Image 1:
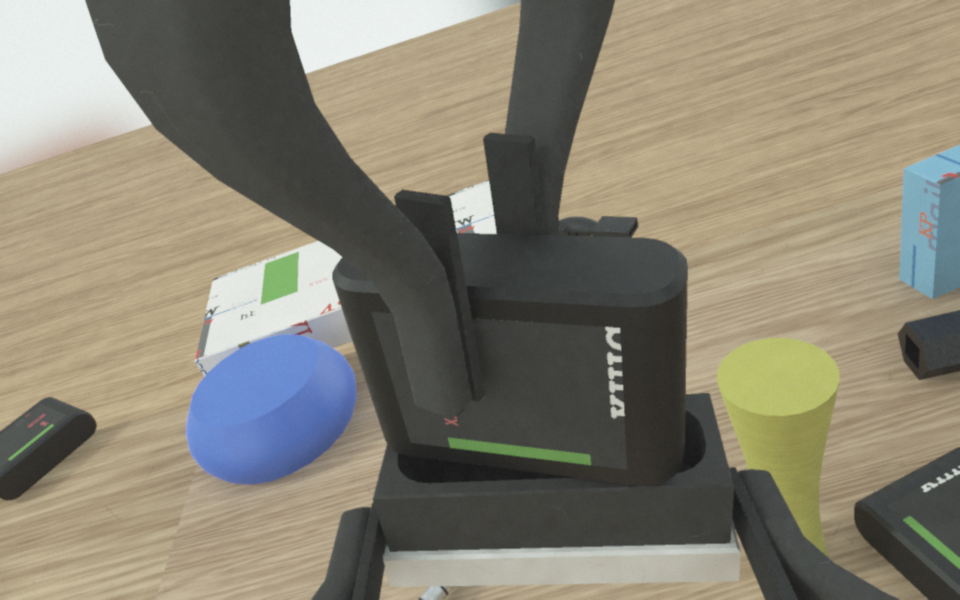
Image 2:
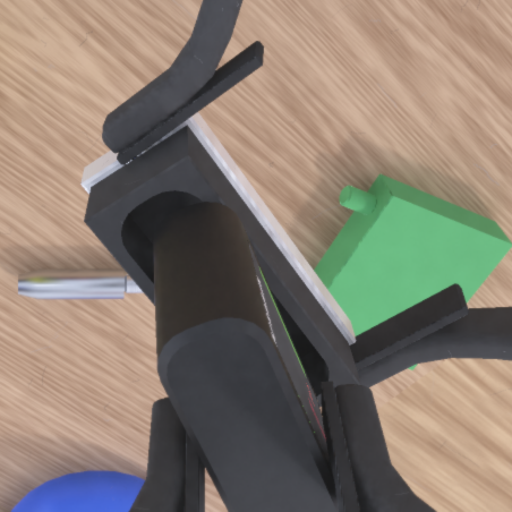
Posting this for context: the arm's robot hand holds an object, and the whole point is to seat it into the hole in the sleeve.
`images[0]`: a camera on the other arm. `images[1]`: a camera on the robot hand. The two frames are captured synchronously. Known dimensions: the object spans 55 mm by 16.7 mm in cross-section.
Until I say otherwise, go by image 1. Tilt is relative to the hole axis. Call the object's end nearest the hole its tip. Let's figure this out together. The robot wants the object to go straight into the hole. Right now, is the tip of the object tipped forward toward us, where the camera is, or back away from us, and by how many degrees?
Back away from us, 3 degrees.

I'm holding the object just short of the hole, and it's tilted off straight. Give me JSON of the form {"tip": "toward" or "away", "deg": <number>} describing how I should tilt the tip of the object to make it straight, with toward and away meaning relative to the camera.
{"tip": "toward", "deg": 3}

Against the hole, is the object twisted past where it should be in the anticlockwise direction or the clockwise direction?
clockwise

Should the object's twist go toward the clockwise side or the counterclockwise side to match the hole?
counterclockwise

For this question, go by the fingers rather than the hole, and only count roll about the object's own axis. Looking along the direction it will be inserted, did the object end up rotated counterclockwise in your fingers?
Yes

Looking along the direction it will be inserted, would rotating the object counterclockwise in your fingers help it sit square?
No

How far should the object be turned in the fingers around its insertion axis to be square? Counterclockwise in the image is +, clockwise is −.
-16°

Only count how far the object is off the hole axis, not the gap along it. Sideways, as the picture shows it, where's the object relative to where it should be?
Too far left
